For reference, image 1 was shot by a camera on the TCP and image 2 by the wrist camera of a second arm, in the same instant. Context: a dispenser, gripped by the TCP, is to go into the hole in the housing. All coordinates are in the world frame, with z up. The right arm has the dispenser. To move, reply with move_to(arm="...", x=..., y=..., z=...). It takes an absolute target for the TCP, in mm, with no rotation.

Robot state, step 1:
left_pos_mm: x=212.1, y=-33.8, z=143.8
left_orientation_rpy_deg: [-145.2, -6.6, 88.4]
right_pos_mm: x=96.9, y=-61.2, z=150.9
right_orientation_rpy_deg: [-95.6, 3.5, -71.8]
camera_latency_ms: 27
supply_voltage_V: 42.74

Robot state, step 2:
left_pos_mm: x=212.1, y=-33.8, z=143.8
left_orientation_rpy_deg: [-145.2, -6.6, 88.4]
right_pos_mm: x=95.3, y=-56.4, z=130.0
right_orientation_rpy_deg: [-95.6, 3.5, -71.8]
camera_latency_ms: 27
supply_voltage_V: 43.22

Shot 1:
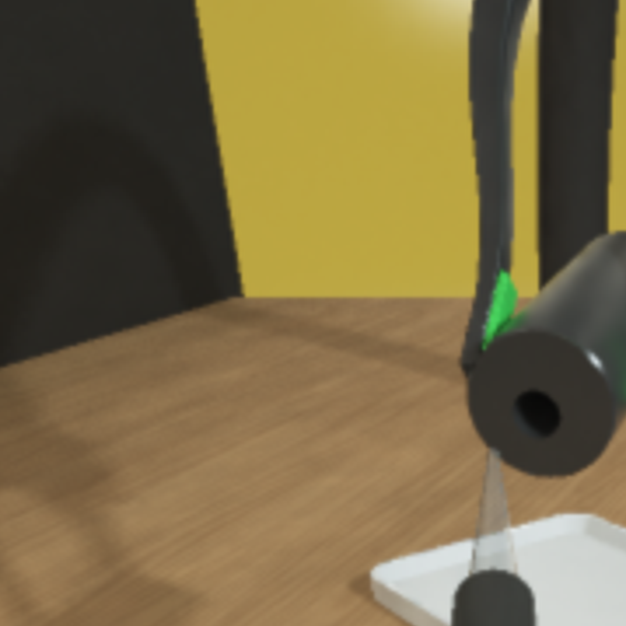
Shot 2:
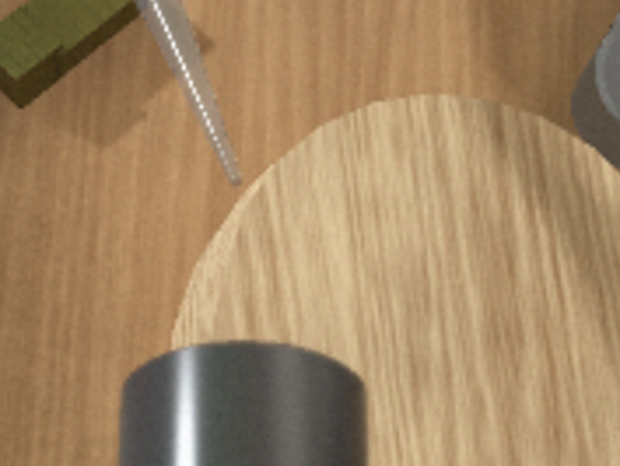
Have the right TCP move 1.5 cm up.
move_to(arm="right", x=95.3, y=-56.4, z=145.0)
